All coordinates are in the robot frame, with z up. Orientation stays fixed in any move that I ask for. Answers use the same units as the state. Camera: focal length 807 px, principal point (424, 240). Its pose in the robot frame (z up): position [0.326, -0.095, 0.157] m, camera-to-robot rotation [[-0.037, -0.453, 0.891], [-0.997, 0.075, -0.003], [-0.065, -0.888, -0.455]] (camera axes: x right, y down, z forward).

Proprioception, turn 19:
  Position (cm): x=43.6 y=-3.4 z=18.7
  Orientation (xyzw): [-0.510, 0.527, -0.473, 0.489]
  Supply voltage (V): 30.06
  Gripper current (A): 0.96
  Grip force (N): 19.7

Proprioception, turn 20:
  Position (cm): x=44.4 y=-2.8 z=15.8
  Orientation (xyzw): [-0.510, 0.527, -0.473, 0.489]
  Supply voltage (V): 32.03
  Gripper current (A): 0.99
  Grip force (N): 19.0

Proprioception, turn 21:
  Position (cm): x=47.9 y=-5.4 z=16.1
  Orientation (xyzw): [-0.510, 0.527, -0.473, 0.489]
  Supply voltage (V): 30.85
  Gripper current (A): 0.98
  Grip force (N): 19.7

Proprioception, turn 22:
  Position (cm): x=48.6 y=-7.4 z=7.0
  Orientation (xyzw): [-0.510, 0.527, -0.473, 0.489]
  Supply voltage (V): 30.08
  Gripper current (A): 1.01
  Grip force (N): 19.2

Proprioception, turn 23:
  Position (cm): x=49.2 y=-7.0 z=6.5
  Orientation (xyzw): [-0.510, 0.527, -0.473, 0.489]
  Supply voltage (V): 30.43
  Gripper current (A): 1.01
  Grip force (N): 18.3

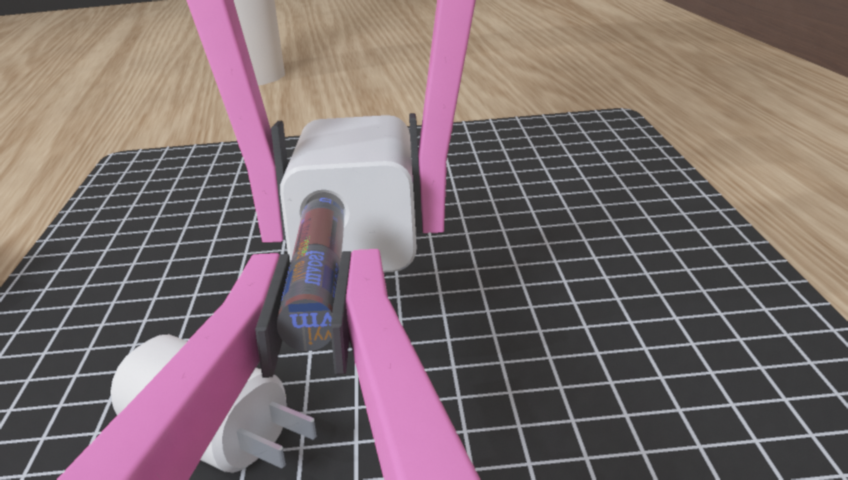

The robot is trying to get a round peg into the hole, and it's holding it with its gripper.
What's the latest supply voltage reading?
30.43 V
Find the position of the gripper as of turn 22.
x=48.6 y=-7.4 z=7.0
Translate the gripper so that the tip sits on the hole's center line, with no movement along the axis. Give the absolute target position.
x=49.2 y=-6.8 z=6.0
